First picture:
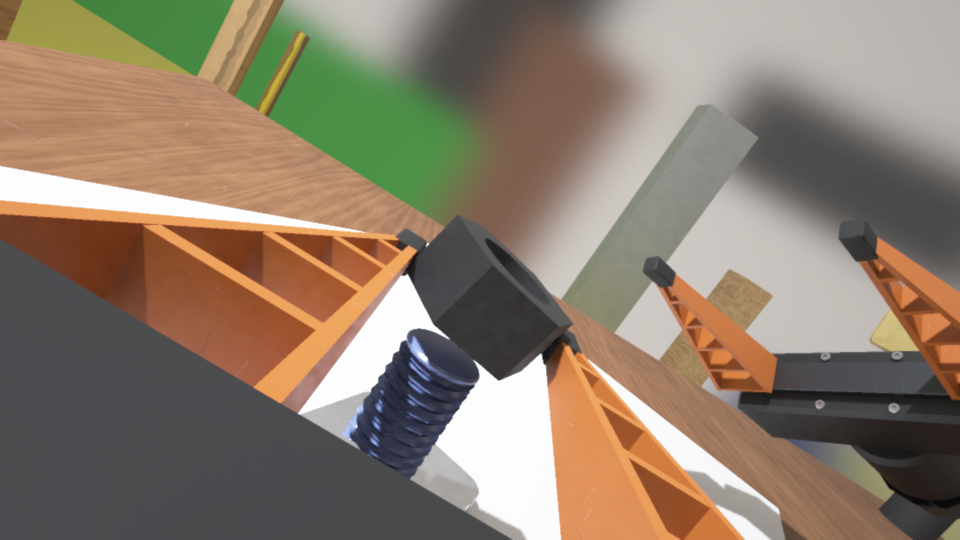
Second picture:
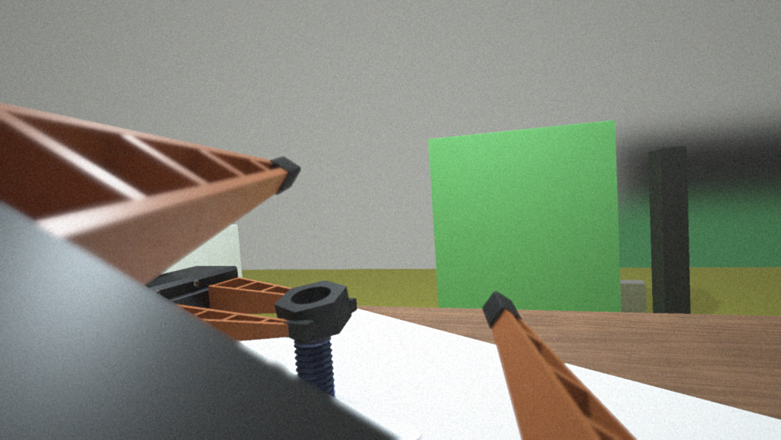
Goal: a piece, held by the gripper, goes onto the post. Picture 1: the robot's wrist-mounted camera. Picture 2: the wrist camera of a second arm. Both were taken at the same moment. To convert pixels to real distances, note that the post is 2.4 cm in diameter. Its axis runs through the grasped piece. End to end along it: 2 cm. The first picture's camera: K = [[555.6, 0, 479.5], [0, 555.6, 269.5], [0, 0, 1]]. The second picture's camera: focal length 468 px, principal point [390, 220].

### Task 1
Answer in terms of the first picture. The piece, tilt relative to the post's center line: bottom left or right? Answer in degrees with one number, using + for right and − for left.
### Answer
-12
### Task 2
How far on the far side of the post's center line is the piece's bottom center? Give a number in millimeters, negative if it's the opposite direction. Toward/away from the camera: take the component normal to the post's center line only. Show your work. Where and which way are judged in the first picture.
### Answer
The first picture: bottom at [464, 322], post at [445, 352]
The second picture: bottom at [317, 325], post at [312, 338]
Let g be the gap along the axis, d the offset away from the first picture's camera, and s the offset to the right in the first picture
s ≈ -0.2 mm
In the first picture it looks 9.7 mm out along the axis: 0.94 g + 0.35 d = 9.7
In the second picture it looks 3.7 mm across the axis (right is positive): 0.76 d - 0.65 s = 3.7
Solving: g = 8.6 mm, d = 4.7 mm
Final answer: +4.7
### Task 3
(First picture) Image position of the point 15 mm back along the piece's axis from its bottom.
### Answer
[503, 285]
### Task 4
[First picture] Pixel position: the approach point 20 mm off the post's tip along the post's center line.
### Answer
[485, 292]
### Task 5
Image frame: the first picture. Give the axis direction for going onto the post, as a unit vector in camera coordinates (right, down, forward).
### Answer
[-0.54, 0.82, 0.20]
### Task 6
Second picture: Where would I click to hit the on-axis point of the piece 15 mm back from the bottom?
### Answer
[312, 303]
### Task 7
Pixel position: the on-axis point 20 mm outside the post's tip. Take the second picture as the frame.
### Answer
[309, 306]
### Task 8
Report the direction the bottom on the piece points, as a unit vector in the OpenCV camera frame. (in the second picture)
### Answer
[0.15, 0.96, 0.25]
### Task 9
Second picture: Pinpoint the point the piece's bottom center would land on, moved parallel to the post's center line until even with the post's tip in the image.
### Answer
[318, 339]
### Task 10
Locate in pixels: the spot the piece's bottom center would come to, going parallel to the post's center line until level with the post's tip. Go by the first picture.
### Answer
[448, 347]
